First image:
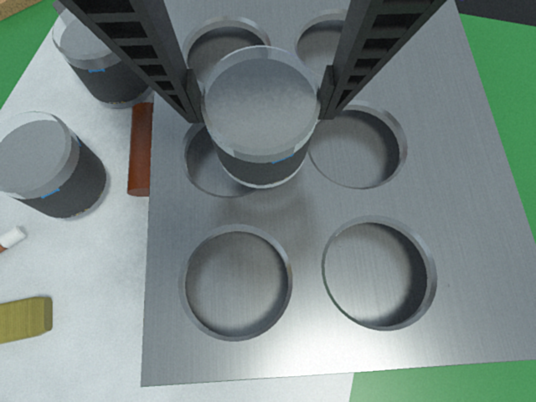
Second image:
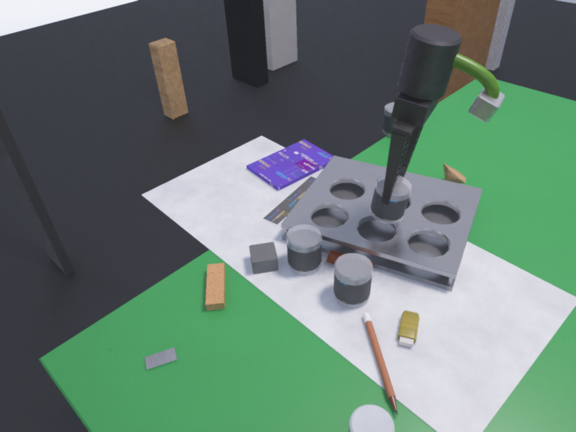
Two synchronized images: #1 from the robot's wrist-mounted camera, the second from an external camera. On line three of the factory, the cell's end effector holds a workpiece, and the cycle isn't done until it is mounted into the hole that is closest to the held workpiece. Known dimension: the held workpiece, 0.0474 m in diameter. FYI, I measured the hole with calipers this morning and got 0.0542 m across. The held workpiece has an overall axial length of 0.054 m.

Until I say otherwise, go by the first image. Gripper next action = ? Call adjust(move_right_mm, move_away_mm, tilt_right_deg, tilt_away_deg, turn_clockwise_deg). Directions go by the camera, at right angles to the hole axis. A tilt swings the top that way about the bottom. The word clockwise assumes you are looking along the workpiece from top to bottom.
adjust(-17.5, 7.3, 1, 7, 0)
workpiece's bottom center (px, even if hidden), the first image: (261, 145)
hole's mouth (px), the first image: (230, 150)
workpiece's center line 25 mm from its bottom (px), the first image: (261, 126)
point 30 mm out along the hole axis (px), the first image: (224, 123)
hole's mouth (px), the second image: (377, 228)
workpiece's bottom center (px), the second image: (386, 213)
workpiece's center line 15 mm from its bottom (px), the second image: (388, 205)
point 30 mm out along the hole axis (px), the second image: (378, 211)
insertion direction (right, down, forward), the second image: [0.04, 0.78, 0.63]
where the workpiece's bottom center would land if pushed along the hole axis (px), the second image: (385, 221)
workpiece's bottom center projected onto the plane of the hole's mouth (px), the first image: (262, 158)
